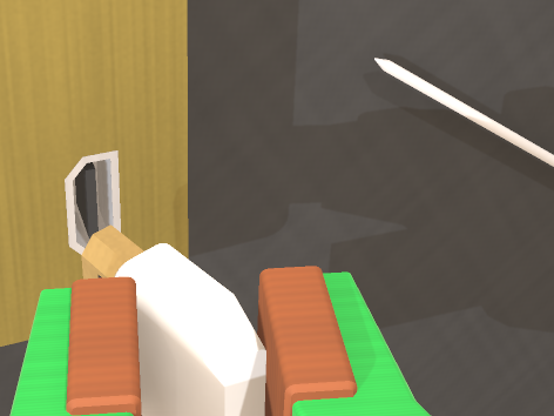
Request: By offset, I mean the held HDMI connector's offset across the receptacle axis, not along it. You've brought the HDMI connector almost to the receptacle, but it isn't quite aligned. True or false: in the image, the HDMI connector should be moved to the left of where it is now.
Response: False

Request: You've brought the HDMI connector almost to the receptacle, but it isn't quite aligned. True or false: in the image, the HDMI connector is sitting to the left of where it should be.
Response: True

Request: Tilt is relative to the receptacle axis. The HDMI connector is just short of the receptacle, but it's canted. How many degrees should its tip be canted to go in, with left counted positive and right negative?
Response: -21.7°

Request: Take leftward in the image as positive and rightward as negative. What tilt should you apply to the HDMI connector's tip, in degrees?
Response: -21.7°

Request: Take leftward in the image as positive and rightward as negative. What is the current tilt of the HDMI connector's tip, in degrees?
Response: 21.7°

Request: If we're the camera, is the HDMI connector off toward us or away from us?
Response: away from us

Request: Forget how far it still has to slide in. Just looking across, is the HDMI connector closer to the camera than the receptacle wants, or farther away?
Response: farther away

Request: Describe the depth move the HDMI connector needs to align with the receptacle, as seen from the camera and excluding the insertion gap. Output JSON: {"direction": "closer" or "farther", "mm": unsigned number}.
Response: {"direction": "closer", "mm": 1}
